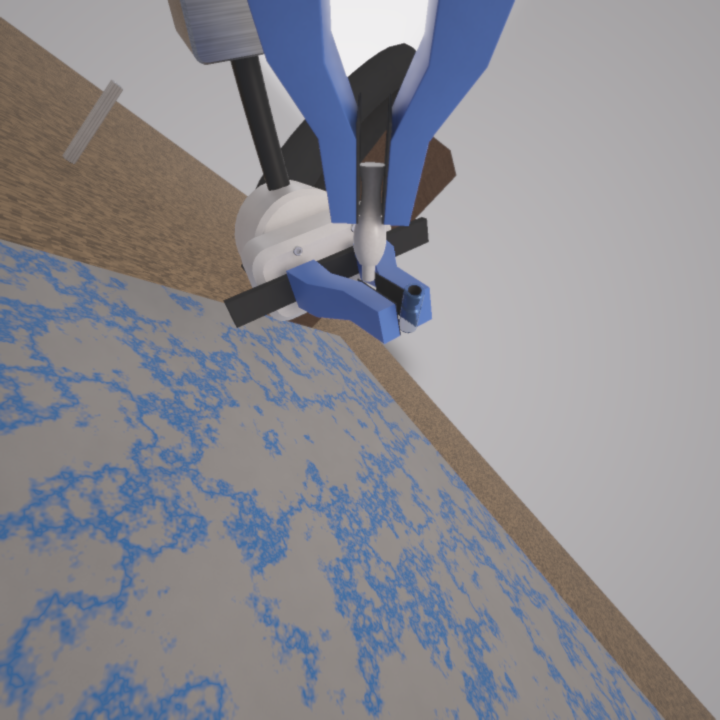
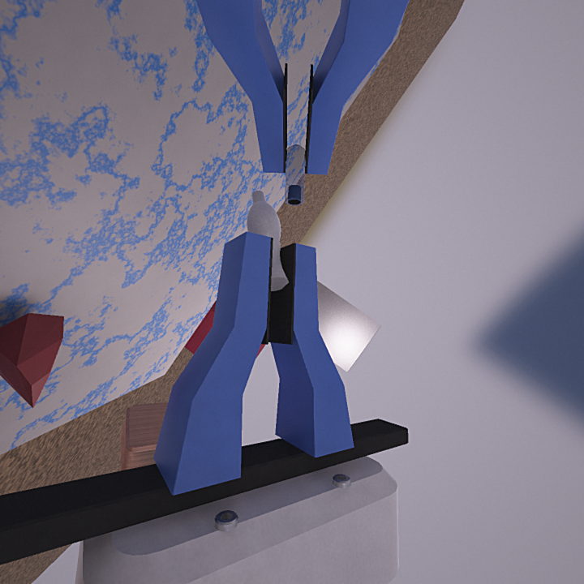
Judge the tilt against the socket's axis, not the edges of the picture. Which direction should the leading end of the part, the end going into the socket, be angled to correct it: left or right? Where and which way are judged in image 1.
left

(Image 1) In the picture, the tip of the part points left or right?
right

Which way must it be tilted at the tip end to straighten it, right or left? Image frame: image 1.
left

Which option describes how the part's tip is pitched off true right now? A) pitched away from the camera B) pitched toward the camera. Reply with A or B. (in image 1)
B

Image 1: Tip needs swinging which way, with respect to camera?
Away from the camera.

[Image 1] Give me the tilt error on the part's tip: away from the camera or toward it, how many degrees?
Toward the camera, 23.2°

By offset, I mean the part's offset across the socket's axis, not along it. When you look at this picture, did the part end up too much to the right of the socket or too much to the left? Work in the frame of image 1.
left

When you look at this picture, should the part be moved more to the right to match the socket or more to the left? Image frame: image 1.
right

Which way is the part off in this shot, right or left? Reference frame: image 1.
It's off to the left.
